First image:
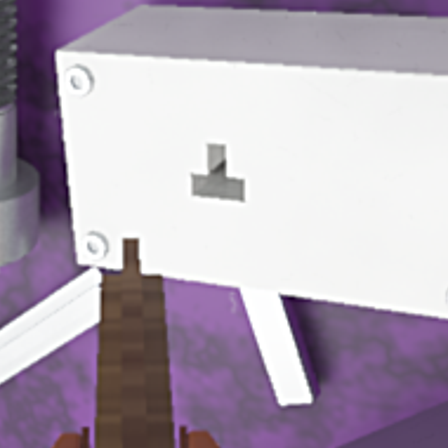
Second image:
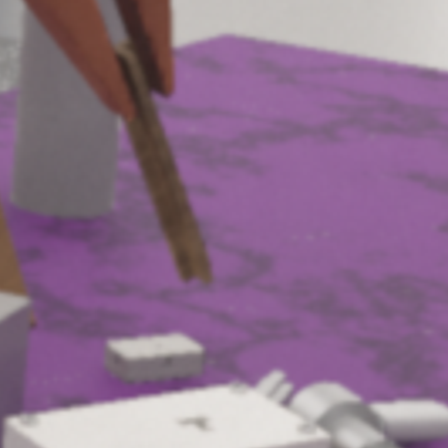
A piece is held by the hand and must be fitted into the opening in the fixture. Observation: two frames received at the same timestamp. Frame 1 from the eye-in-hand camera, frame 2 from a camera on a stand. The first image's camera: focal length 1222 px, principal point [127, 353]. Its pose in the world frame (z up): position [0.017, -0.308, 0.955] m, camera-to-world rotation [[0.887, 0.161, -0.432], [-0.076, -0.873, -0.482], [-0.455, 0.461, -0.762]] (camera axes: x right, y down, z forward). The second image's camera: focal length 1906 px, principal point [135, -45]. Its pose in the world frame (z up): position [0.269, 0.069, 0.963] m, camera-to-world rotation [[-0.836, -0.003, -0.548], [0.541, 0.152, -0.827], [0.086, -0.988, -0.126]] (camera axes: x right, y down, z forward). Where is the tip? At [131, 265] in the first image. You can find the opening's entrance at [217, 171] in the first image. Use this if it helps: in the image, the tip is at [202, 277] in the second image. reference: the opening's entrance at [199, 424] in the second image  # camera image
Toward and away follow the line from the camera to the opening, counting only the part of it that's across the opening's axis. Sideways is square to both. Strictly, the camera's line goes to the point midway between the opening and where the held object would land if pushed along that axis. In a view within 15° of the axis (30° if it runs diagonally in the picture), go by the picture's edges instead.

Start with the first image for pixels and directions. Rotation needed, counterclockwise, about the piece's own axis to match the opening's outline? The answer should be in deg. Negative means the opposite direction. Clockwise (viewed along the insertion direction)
3

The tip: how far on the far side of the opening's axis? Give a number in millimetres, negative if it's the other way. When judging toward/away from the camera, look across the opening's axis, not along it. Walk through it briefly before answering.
The first image: tip at [131, 265], opening at [217, 171]
The second image: tip at [202, 277], opening at [199, 424]
Let g be the gap along the axis, d the offset away from the first image's camera, and s the offset downward in the first image
s ≈ 2.5 mm
In the first image it looks 20.9 mm out along the axis: 0.52 g + 0.85 d - 0.01 s = 20.9
In the second image it looks 44.3 mm out along the axis: 0.93 g + 0.35 d + 0.06 s = 44.3
Solving: g = 49.6 mm, d = -5.7 mm
=> -5.7

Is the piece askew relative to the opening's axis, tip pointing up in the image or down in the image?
Up

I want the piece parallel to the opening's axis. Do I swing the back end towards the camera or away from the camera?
Away
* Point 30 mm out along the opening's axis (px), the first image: [151, 228]
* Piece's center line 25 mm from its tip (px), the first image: [132, 333]
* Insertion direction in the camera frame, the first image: [0.46, -0.46, 0.76]
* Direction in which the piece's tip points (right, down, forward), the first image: [0.00, -0.47, 0.88]
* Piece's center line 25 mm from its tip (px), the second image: [178, 211]
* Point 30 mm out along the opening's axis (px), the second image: [208, 333]
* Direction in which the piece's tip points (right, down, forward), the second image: [0.30, 0.88, 0.37]
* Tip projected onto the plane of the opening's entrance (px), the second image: [187, 429]
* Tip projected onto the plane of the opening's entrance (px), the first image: [243, 164]

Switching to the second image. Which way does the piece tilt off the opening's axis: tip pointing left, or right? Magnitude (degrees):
21° right

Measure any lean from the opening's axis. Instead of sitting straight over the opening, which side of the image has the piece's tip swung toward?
Right
